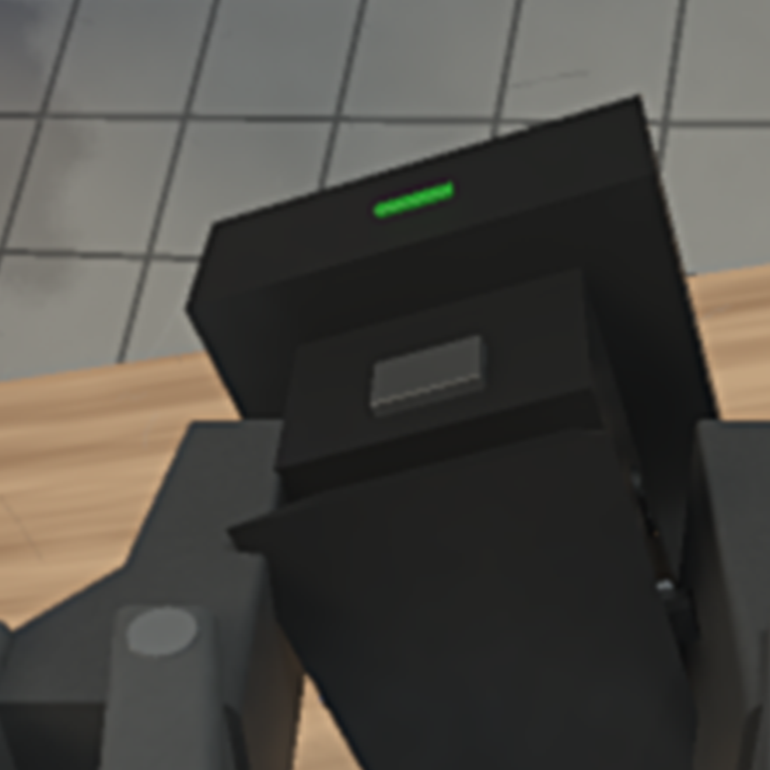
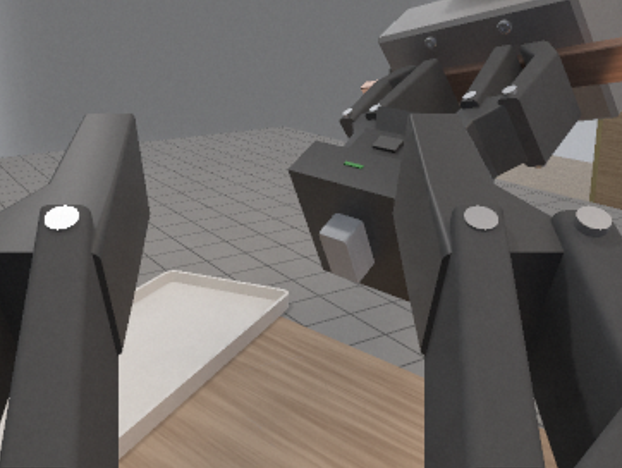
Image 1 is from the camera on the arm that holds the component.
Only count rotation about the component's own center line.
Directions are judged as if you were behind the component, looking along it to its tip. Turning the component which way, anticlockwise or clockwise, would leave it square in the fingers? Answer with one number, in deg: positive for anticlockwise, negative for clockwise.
-17
